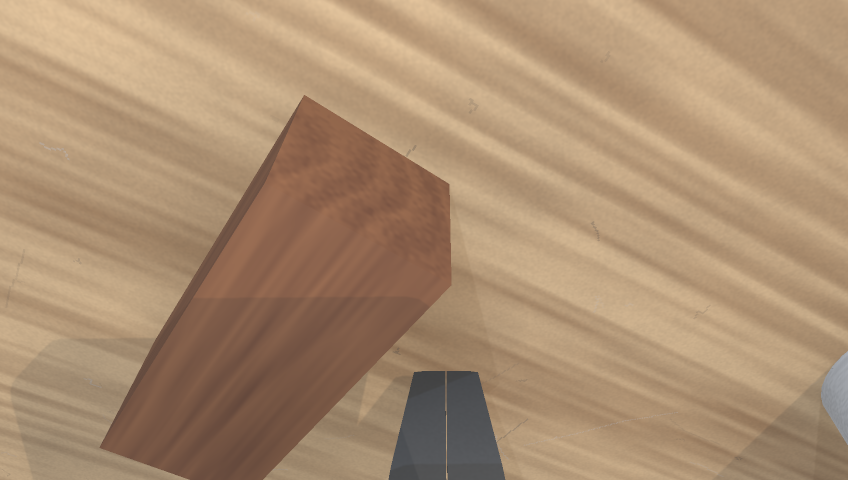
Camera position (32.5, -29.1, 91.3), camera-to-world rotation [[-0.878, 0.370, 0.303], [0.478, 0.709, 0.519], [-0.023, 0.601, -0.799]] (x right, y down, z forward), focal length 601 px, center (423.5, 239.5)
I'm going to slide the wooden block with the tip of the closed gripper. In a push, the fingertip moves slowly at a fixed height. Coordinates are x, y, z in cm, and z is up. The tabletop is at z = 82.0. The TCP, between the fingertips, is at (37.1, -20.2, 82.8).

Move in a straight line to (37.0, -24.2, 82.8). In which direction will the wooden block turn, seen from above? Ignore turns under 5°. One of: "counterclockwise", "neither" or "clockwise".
counterclockwise

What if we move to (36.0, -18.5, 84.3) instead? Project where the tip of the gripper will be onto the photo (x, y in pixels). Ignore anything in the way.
(528, 468)

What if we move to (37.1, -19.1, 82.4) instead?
(467, 388)
